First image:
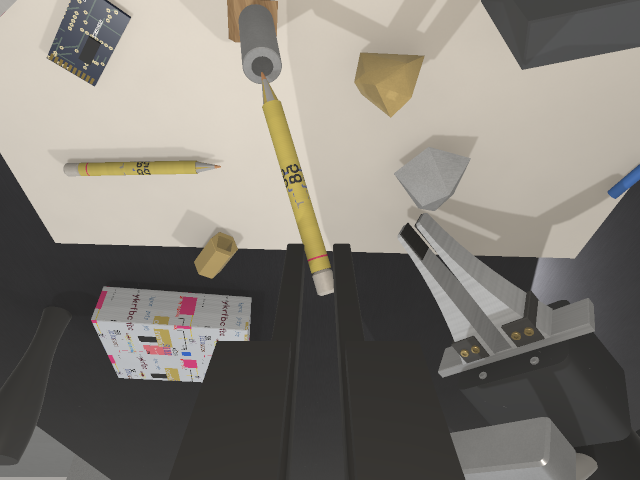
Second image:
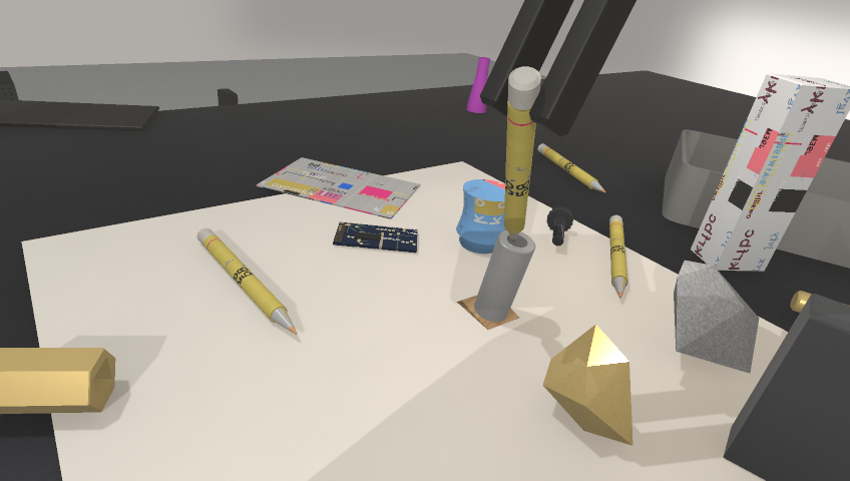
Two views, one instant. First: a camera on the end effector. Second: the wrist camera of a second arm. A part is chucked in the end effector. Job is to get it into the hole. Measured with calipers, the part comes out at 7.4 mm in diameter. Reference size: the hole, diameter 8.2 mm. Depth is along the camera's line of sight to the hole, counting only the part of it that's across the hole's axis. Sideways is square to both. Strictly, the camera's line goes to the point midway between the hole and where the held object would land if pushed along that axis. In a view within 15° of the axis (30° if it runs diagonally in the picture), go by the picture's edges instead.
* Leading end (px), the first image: [261, 72]
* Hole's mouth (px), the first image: [262, 66]
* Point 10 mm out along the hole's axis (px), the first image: [264, 80]
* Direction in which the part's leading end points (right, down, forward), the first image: [-0.29, -0.95, 0.12]
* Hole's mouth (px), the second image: [517, 240]
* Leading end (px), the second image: [513, 240]
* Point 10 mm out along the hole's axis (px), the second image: [525, 219]
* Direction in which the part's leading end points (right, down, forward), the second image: [0.14, 0.44, 0.89]
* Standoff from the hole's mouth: 0.3 mm
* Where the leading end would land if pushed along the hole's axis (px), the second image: [513, 241]
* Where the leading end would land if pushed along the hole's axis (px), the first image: [261, 72]
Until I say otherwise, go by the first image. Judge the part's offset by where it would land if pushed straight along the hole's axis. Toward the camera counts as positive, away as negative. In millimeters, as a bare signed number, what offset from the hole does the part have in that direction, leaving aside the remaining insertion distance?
-2.1
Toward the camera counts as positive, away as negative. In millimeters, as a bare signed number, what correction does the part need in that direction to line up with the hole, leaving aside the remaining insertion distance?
2.1
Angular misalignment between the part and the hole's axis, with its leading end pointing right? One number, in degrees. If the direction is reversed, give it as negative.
-8
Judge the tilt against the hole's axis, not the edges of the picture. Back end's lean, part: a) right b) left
a
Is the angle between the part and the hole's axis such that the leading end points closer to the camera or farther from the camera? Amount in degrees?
32 deg closer
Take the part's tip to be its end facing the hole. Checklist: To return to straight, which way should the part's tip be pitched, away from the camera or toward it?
The tip should be pitched 32° away from the camera.
